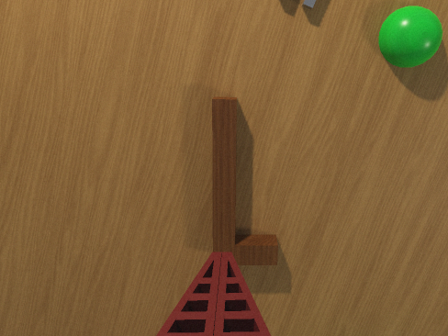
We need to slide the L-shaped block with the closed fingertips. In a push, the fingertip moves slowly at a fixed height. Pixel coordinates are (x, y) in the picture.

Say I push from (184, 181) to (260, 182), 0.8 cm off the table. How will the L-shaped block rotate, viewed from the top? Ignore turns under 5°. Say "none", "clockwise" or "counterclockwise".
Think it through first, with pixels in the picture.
In the picture, it goes mostly right.
The center of mass is at (231, 197).
The push's line passes above the center of mass.
Pushing right, above the center of mass, turns it clockwise.
Answer: clockwise
